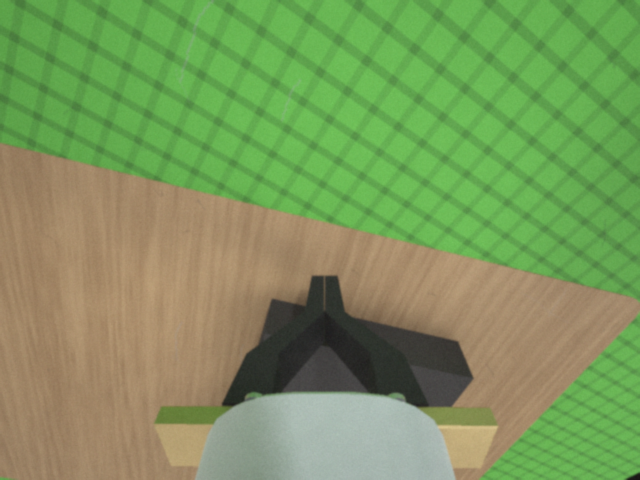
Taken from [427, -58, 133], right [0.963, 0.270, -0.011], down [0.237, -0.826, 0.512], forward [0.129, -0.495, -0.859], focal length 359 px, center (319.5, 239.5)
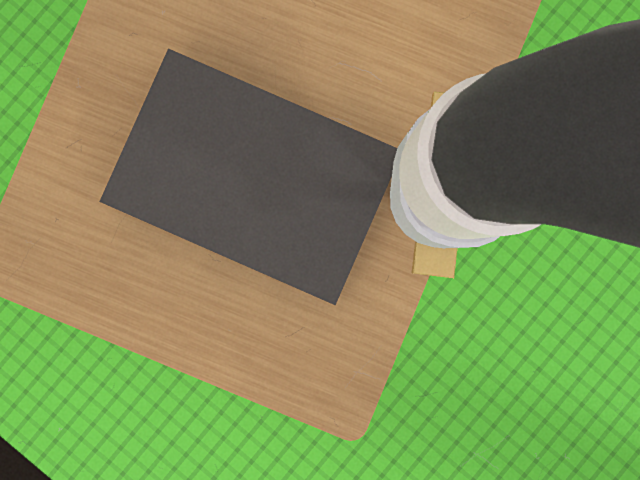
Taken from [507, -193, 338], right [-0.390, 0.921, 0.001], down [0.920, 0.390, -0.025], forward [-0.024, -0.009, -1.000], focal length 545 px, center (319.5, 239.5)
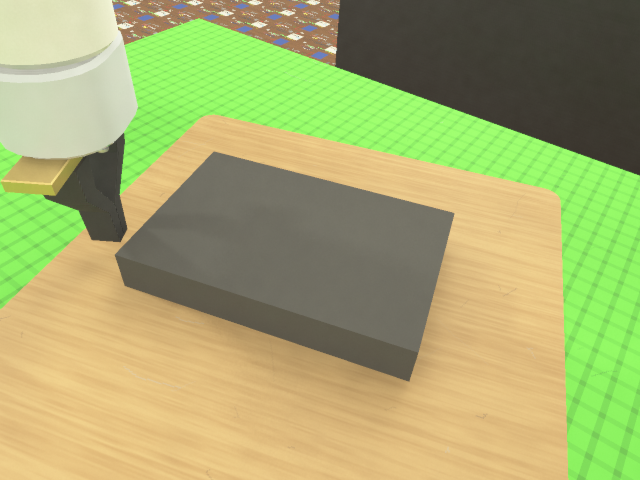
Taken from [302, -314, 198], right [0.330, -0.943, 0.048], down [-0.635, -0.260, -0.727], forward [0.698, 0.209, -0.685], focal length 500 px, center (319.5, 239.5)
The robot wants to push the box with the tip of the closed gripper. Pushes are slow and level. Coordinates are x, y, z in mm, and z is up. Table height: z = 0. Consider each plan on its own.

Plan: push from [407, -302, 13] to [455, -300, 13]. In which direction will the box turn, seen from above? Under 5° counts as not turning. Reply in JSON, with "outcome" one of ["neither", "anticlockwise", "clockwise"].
{"outcome": "anticlockwise"}

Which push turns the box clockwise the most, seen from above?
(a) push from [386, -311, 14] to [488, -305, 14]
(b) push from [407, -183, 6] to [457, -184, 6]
(b)

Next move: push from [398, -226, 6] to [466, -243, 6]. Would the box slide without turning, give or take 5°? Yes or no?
Yes

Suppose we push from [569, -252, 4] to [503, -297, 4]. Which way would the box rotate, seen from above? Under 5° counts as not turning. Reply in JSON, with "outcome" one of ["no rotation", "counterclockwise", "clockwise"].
{"outcome": "clockwise"}

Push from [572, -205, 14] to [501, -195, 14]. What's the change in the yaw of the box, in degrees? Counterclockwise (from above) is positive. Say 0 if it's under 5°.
18
